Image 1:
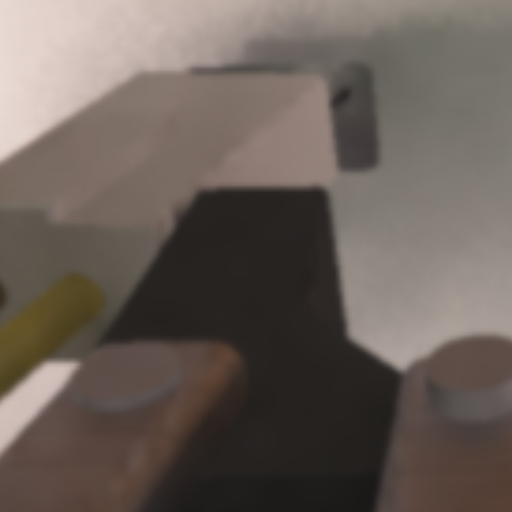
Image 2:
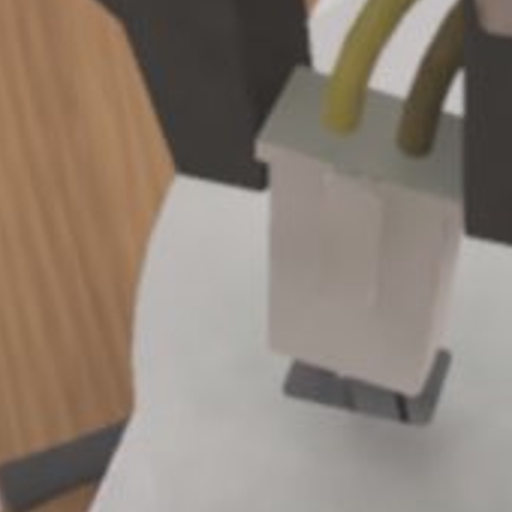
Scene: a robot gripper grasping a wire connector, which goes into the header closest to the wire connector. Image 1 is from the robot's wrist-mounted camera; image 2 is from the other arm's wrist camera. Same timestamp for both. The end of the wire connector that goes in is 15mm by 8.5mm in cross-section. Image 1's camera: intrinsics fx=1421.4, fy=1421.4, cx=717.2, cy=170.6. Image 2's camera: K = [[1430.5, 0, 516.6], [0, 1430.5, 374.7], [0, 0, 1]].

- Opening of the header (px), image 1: [280, 119]
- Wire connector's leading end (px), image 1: [238, 125]
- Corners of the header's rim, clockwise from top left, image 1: [178, 67], [371, 61], [381, 170], [191, 176]
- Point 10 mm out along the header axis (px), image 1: [245, 148]
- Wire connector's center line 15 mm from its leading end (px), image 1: [141, 204]
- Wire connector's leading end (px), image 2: [356, 340]
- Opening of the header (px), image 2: [367, 372]
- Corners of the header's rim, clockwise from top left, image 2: [308, 319], [455, 350], [429, 429], [278, 395]
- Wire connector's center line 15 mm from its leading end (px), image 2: [366, 238]
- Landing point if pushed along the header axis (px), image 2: [368, 388]
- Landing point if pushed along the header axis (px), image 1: [271, 100]
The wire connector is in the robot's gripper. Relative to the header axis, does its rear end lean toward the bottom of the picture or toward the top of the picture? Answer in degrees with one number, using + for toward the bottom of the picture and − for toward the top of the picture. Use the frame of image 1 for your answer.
8
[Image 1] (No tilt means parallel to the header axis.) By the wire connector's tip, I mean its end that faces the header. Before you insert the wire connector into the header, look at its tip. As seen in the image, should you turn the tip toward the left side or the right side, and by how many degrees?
The left side, 9 degrees
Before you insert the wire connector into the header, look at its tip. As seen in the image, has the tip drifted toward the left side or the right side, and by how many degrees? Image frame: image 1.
The right side, 9 degrees
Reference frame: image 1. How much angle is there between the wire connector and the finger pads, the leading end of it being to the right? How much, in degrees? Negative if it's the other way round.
9
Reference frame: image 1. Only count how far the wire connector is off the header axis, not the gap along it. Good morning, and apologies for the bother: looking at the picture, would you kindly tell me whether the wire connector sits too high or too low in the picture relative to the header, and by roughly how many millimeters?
Too high, by 1.6 mm
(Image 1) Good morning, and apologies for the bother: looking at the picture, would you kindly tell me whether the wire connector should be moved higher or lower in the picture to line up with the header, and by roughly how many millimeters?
Lower, by 1.6 mm
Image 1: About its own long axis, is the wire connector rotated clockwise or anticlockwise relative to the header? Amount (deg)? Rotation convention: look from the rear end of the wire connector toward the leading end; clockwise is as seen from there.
1° clockwise
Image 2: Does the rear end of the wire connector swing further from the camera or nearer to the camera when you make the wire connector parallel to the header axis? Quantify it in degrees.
2° nearer
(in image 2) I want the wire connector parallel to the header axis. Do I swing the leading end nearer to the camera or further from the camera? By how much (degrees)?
2° further
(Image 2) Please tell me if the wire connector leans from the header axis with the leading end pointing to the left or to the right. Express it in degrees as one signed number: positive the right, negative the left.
-12
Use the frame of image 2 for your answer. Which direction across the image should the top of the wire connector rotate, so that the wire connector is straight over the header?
Left
